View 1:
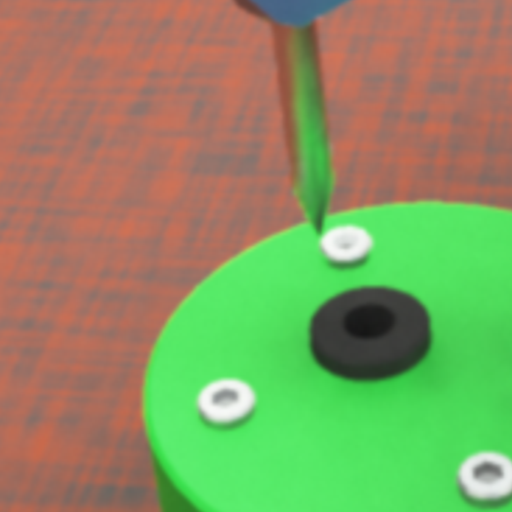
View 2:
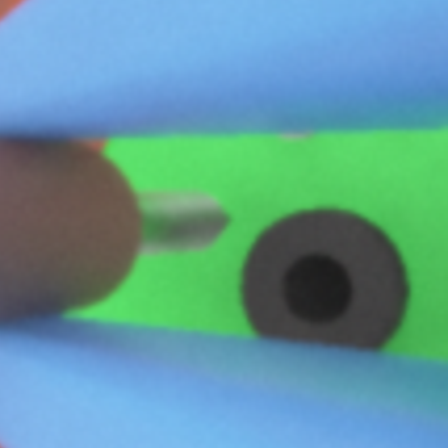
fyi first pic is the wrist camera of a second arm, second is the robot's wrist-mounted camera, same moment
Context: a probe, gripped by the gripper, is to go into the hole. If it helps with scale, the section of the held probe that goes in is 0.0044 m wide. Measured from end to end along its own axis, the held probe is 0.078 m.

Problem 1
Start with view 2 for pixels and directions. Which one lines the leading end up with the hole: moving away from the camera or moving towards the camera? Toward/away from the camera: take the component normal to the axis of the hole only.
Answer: towards
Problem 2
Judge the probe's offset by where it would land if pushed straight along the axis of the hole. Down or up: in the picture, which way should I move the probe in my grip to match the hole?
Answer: down
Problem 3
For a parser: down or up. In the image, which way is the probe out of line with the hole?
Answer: up
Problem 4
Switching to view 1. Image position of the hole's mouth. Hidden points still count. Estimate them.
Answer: [369, 321]
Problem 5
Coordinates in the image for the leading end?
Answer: [318, 234]
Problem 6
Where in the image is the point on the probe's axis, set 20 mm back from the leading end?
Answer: [298, 66]
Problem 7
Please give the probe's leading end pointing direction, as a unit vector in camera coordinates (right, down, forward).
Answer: [0.08, 0.88, 0.48]
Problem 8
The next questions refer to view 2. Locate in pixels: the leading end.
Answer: [227, 219]
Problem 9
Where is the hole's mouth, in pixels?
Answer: [316, 289]
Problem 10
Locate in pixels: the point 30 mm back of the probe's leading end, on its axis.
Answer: [52, 227]
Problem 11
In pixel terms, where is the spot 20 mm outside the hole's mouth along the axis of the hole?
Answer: [222, 301]
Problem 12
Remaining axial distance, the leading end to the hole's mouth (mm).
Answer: 7 mm
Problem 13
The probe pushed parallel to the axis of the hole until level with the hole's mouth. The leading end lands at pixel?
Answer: [260, 217]
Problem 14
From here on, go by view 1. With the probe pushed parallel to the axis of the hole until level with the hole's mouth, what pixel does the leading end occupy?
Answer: [325, 290]
